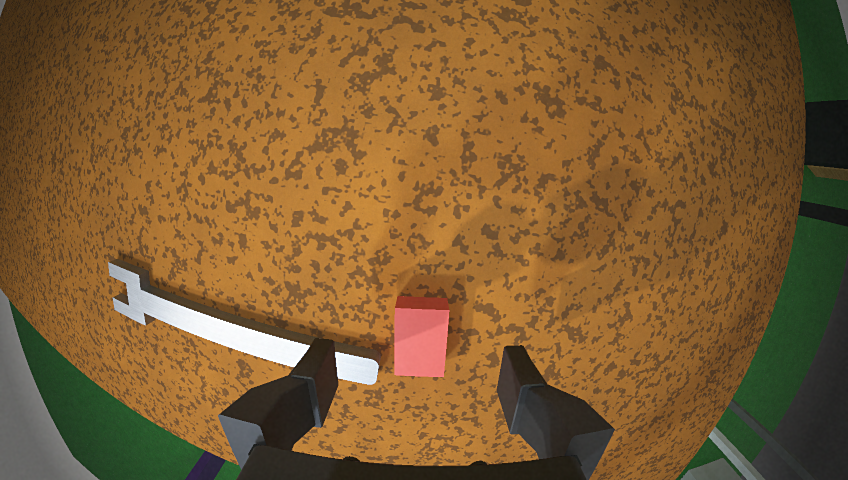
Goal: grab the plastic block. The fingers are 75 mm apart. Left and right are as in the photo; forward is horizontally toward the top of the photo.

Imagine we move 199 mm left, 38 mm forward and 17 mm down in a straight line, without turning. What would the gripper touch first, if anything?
Nothing
